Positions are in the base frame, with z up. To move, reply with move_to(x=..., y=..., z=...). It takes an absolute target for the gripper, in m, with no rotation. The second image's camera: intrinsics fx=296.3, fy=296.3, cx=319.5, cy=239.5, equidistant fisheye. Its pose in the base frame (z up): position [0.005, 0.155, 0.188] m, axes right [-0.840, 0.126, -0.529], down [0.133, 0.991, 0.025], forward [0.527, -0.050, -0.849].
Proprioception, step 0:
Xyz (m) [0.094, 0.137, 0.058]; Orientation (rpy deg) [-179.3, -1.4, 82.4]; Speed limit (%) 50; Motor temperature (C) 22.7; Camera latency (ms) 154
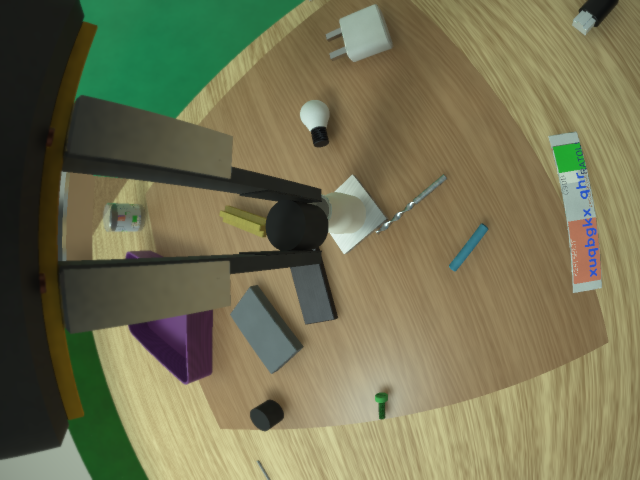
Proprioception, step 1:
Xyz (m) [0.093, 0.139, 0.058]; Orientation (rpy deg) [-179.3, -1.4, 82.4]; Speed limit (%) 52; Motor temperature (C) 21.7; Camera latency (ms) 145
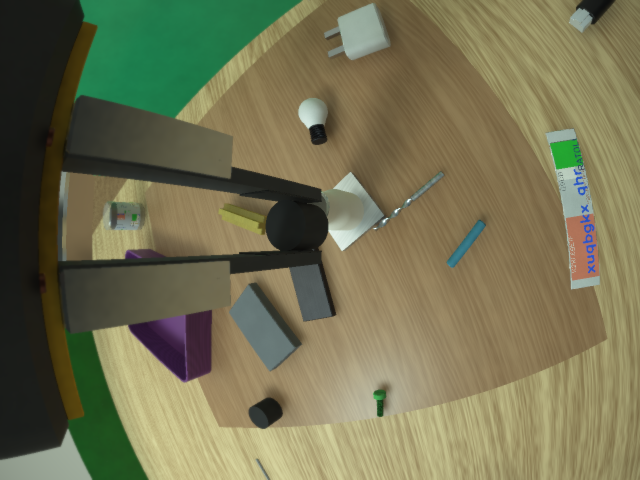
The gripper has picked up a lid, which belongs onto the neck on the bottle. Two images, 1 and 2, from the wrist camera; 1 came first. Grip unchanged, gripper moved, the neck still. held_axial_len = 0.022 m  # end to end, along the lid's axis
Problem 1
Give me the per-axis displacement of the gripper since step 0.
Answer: [-0.001, 0.002, 0.000]
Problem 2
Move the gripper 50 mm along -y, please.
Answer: move_to(x=0.093, y=0.089, z=0.058)
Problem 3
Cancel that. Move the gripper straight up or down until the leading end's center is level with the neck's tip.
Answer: move_to(x=0.093, y=0.139, z=0.050)
